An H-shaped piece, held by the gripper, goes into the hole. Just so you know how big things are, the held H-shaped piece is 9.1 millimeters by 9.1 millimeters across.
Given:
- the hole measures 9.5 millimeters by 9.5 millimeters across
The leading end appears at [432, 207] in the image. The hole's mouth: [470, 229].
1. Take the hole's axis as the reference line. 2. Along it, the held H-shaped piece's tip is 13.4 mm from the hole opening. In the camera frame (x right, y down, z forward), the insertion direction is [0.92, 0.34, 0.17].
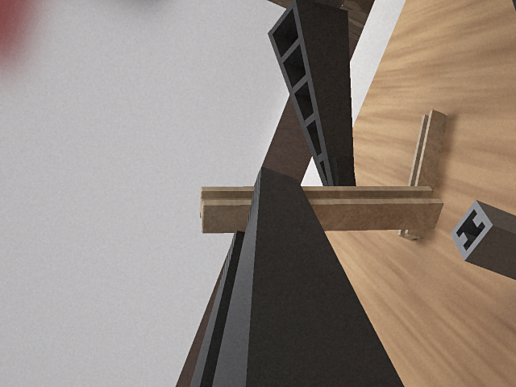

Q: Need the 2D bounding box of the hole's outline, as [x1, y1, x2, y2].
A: [457, 210, 484, 249]

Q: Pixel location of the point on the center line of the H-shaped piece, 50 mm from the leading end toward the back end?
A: [268, 209]

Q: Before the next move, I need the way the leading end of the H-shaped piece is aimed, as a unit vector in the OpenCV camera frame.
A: [0.98, 0.00, 0.19]

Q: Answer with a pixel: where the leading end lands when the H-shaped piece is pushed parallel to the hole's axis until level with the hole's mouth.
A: [471, 222]

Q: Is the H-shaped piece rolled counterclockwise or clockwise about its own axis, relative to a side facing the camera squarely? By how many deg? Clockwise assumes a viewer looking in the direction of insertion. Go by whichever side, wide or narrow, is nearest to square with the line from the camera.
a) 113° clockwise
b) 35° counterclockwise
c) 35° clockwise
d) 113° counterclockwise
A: c

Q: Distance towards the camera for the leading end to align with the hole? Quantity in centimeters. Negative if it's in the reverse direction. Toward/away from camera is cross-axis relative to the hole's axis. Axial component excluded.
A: 0.1

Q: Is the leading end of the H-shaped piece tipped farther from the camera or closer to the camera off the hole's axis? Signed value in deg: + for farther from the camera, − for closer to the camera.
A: 4

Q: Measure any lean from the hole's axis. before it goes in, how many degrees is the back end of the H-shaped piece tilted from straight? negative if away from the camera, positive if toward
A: +4°

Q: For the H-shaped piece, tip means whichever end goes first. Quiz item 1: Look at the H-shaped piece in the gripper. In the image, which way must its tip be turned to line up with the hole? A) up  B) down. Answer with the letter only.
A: B

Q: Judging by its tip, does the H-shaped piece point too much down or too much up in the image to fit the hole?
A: up
